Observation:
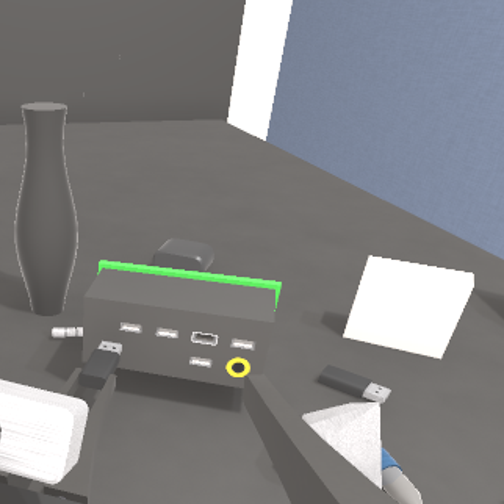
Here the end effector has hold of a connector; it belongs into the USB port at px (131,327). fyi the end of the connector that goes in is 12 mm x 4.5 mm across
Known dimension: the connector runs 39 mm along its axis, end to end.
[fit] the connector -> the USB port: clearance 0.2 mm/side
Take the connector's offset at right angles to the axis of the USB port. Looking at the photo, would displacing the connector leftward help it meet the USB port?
No

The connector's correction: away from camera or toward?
Toward the camera.

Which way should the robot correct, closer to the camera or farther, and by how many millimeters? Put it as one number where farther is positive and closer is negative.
-15 mm
